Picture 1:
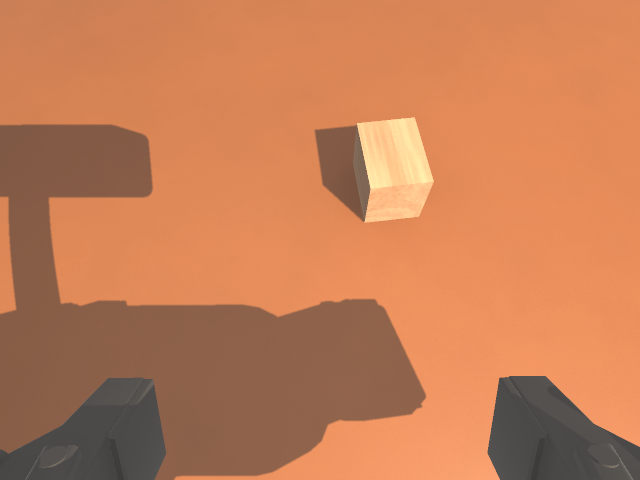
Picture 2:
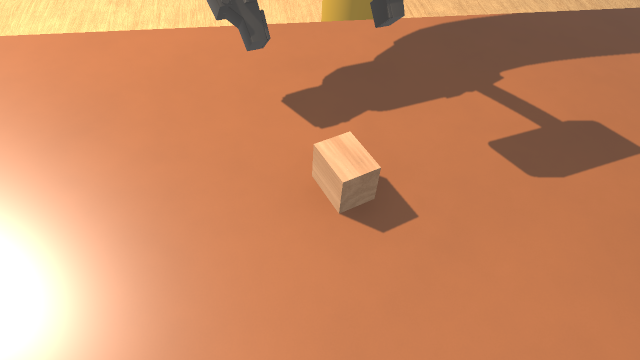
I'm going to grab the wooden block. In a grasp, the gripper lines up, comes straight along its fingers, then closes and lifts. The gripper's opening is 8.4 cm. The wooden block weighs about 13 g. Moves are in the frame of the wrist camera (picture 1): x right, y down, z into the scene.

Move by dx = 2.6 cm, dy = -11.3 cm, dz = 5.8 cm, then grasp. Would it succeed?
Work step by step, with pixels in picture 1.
Open fingertips: [283, 70] and [493, 67]
Their height above the table: 4.0 cm
Way in: clear.
Between the pads: nothing. They close 0.7 cm to the side of it.
Answer: No.
